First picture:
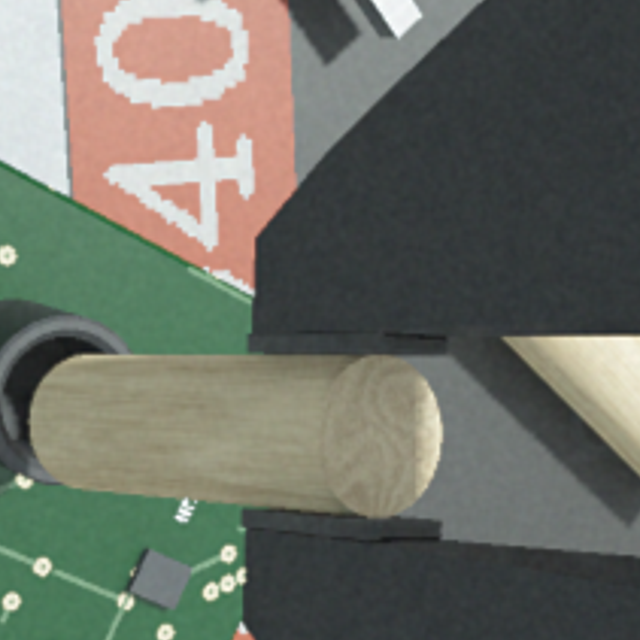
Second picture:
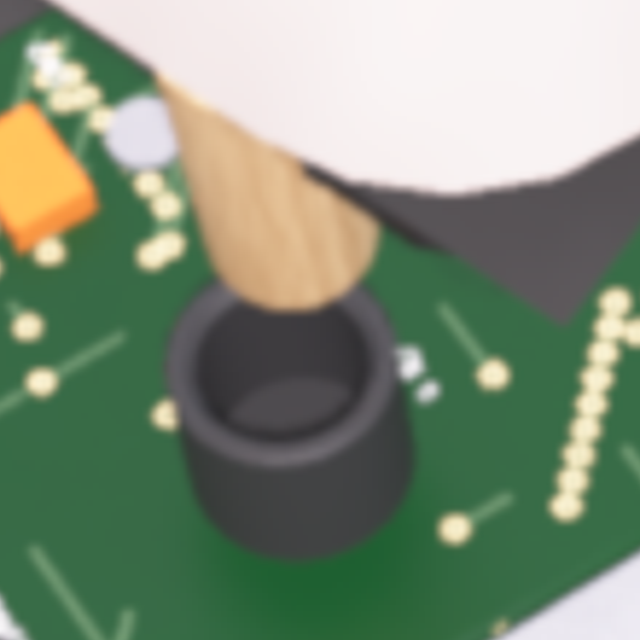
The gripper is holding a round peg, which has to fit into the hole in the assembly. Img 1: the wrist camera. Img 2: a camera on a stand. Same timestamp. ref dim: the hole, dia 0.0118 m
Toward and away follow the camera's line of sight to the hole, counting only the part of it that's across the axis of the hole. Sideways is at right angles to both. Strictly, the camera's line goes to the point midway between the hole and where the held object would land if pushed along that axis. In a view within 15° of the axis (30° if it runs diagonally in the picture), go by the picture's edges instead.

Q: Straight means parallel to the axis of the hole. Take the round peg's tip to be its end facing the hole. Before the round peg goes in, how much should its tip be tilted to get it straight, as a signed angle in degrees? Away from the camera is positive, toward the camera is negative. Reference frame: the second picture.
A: -12.1°

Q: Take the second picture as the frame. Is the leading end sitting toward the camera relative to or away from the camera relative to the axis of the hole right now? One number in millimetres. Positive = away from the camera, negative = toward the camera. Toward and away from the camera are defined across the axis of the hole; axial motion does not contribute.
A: +2.1

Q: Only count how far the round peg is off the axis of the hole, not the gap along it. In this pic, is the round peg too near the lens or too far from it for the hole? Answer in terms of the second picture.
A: Too far
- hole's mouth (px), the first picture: (66, 401)
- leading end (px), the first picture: (88, 422)
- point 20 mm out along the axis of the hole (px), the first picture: (158, 439)
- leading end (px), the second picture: (291, 226)
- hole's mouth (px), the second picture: (280, 358)
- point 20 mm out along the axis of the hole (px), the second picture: (248, 204)
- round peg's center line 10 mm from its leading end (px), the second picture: (278, 175)
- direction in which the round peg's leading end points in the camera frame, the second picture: [-0.02, 0.23, 0.97]
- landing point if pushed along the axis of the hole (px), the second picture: (311, 324)
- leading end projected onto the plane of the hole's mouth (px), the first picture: (32, 399)

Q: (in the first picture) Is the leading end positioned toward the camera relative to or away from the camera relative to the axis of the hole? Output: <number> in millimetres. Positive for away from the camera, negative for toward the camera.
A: -3.1

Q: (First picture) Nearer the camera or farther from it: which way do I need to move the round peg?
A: Farther from it.

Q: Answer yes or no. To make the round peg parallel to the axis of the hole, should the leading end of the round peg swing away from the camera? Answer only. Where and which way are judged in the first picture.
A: yes

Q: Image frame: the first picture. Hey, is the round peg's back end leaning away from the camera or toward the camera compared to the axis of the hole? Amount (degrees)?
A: away, 6.0°
